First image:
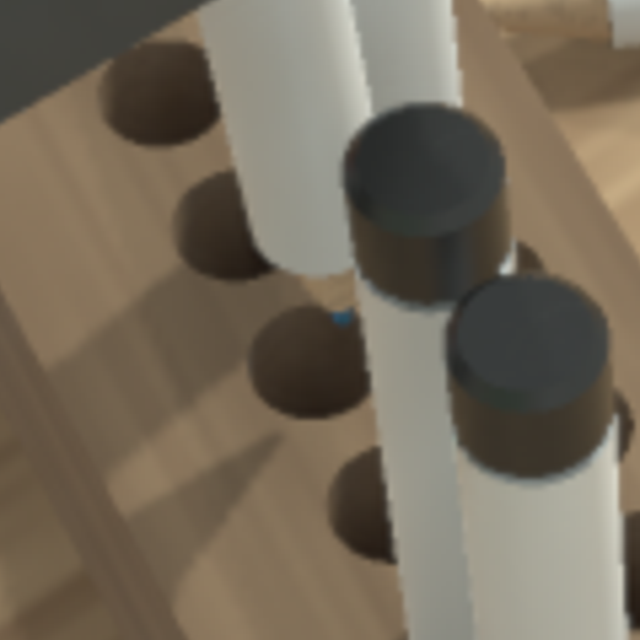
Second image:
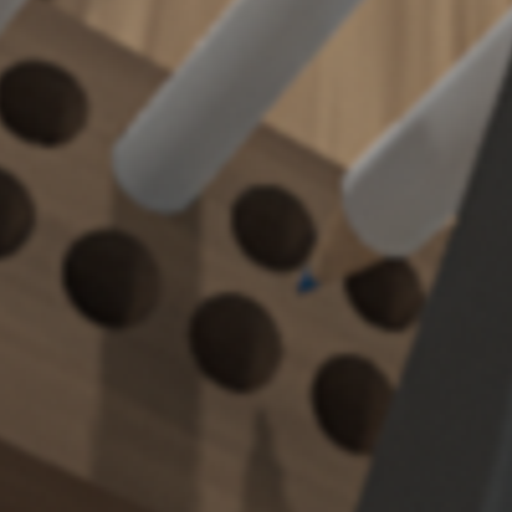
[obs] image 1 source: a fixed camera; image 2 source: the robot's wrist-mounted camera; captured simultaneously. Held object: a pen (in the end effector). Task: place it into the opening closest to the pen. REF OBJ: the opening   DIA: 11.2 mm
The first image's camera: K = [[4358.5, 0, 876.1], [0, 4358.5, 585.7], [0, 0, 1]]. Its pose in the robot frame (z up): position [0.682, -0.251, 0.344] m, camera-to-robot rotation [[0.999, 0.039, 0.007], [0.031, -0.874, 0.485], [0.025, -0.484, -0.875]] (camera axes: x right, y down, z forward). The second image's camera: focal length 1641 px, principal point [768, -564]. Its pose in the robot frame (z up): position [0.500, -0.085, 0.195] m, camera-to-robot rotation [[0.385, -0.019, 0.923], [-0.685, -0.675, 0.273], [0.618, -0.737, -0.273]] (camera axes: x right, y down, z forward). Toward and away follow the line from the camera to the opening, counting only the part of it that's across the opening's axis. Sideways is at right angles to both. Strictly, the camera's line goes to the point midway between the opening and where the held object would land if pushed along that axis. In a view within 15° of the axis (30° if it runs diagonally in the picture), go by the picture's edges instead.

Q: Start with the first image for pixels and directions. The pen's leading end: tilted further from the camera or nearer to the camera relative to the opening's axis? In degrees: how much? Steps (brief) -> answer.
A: If it were straight, the pen would be seen about 33° from end-on
It's seen about 30° from end-on
Its back end leans 33 - 30 = 3° nearer to the camera, so its leading end points further from the camera
=> 3° further
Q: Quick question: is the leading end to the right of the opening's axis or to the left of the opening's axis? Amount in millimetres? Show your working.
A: Leading end at [344, 319], opening at [315, 361]
Gap along the axis ≈ 8.0 mm
Pushed straight in, it lands at [352, 372]
Its miss has a component of 34.1 px to the right
Scale that way ≈ 12.38 px/mm
Offset = 34.1 / 12.38 = 2.8 mm
=> 2.8 mm right
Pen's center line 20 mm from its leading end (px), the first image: [314, 188]
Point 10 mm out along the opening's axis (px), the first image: [304, 294]
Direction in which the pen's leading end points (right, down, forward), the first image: [0.00, 0.44, 0.90]
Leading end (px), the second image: [300, 289]
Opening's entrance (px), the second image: [236, 341]
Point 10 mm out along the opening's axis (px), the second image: [286, 285]
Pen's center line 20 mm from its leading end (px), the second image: [408, 184]
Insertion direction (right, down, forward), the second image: [-0.62, 0.74, 0.27]
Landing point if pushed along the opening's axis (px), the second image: [260, 333]
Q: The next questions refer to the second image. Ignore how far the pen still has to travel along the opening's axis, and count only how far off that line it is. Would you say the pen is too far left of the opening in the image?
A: No
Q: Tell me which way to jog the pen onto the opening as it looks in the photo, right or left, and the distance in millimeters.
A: Left, 1.3 millimeters
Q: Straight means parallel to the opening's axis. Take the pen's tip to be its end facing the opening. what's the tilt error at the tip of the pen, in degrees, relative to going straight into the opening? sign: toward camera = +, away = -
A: -2°
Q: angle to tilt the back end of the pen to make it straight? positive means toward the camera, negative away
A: -2°
